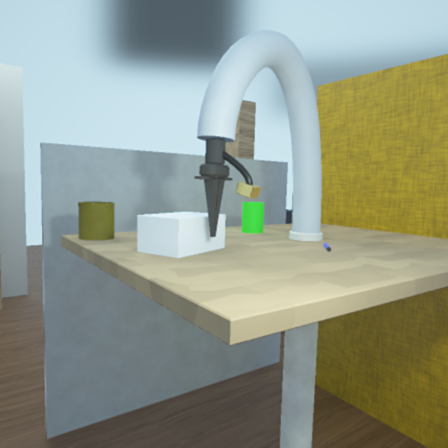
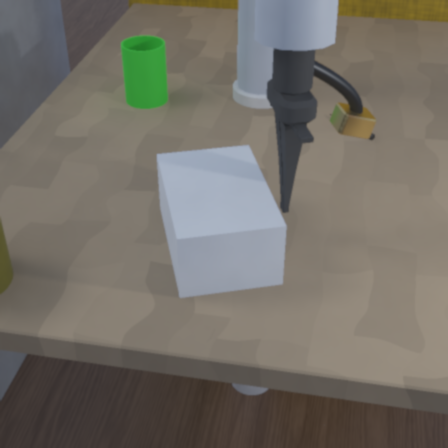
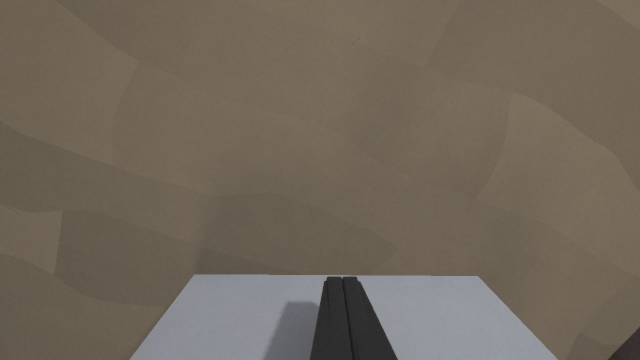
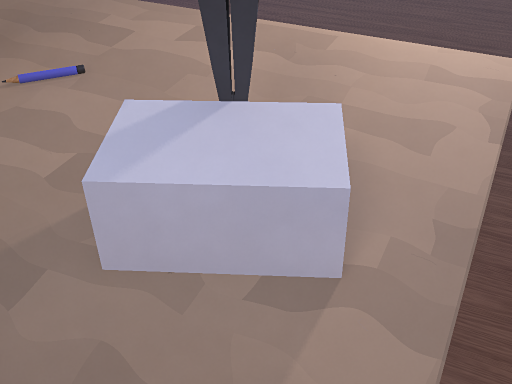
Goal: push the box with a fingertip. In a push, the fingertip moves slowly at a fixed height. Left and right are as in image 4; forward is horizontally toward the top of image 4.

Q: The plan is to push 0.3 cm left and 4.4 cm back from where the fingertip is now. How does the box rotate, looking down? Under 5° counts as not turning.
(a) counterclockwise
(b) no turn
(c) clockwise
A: b
